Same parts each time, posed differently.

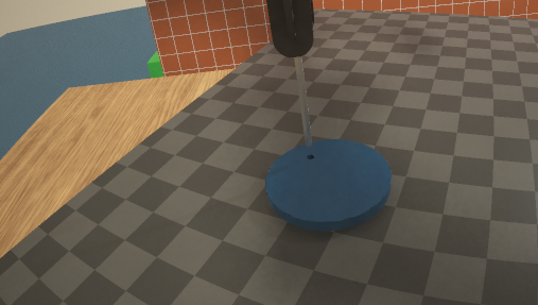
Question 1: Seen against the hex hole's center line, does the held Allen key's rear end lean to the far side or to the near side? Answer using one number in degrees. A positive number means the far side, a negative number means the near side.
0.0
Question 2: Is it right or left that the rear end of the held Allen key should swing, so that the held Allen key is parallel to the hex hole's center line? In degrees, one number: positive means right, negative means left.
0.0
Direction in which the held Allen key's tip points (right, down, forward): [0.11, 0.91, 0.39]
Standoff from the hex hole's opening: 9 mm

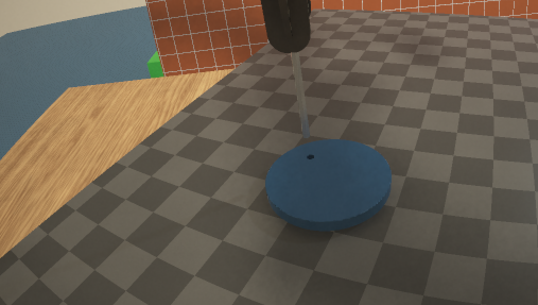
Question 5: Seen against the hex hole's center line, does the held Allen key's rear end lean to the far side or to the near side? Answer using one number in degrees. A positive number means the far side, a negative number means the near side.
-7.4
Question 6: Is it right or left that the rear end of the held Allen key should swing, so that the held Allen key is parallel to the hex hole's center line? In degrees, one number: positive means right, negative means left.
0.7
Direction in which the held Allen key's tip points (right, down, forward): [0.11, 0.86, 0.50]
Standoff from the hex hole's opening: 17 mm

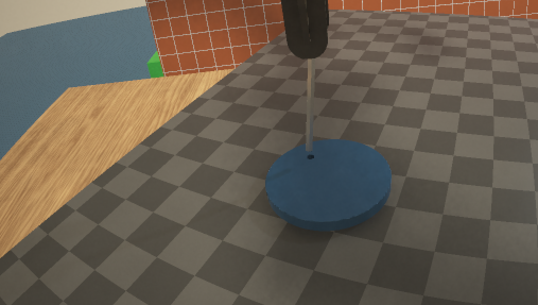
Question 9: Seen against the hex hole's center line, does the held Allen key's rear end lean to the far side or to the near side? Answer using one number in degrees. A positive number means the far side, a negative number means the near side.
2.2
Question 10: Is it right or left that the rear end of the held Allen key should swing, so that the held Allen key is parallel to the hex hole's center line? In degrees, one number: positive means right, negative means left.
-7.3
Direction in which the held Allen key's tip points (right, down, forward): [-0.02, 0.94, 0.35]
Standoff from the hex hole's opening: 8 mm
